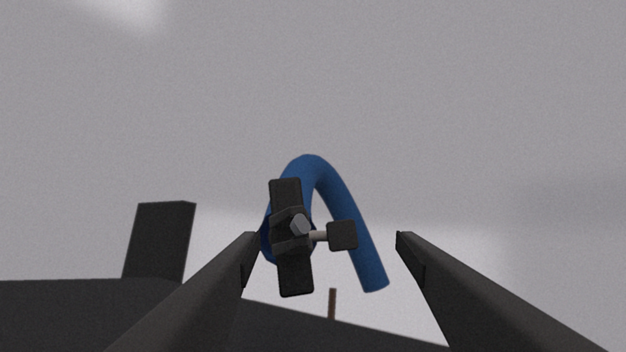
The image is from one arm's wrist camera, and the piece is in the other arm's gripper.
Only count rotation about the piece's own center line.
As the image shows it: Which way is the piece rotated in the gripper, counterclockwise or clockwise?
Counterclockwise
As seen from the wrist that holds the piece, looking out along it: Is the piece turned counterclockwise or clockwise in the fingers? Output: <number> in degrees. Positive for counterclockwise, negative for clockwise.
-26.1
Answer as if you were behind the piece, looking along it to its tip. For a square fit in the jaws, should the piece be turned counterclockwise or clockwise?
Counterclockwise
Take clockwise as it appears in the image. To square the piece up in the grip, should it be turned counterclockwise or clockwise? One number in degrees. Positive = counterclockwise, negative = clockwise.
-26.1
